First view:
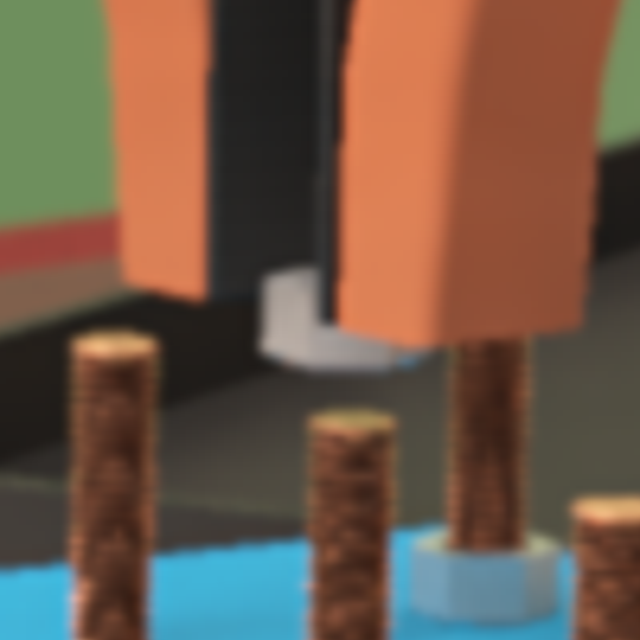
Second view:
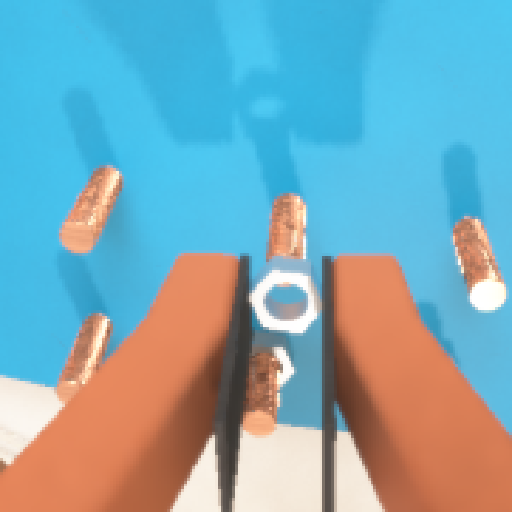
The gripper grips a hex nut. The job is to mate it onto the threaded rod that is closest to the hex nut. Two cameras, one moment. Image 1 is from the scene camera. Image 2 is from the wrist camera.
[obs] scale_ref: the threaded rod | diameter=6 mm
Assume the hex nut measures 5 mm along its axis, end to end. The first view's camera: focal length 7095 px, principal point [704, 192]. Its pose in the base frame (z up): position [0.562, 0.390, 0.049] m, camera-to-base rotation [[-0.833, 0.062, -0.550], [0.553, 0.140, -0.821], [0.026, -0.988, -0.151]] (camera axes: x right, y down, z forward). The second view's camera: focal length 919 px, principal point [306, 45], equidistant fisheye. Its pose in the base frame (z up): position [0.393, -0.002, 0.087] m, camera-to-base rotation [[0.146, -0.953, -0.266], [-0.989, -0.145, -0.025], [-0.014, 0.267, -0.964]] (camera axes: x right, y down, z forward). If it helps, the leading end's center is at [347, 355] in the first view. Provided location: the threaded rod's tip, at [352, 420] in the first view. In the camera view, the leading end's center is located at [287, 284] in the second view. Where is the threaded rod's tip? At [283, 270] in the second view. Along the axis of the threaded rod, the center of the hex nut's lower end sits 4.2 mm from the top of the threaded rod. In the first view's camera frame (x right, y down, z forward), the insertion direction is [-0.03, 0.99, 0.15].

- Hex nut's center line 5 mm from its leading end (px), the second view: [286, 301]
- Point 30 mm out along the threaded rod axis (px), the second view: [275, 386]
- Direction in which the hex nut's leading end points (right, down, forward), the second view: [0.01, -0.26, 0.96]
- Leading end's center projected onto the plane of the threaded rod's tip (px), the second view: [288, 270]
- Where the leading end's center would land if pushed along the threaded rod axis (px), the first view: [346, 418]

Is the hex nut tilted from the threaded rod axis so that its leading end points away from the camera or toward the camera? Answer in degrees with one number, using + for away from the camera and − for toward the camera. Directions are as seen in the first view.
0
